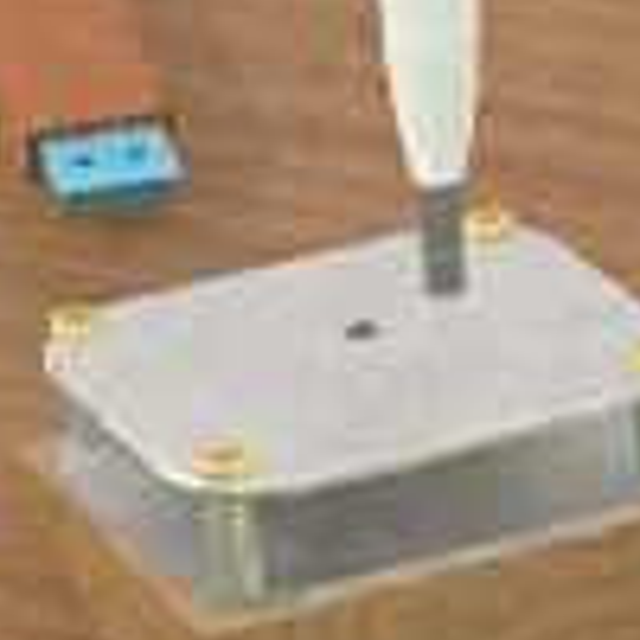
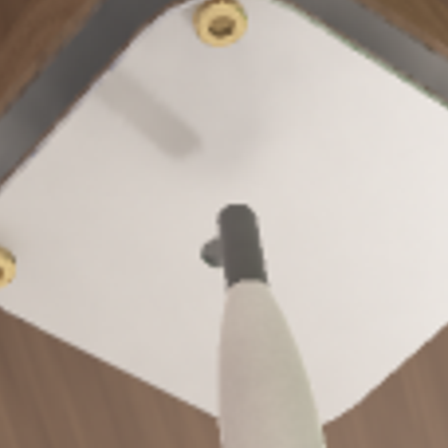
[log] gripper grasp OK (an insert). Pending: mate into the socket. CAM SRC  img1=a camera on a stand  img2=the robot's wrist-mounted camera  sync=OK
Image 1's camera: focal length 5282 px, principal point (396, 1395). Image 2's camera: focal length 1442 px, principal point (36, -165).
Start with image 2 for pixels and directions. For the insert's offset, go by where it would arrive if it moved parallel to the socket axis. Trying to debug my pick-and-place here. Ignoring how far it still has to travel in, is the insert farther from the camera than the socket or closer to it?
Closer
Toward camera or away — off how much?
10.0 mm toward the camera.
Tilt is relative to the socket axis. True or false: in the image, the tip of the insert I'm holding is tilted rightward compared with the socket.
True
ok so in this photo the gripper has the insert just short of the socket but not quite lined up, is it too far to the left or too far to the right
too far to the right
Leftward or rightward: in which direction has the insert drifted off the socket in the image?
Rightward
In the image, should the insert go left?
Yes
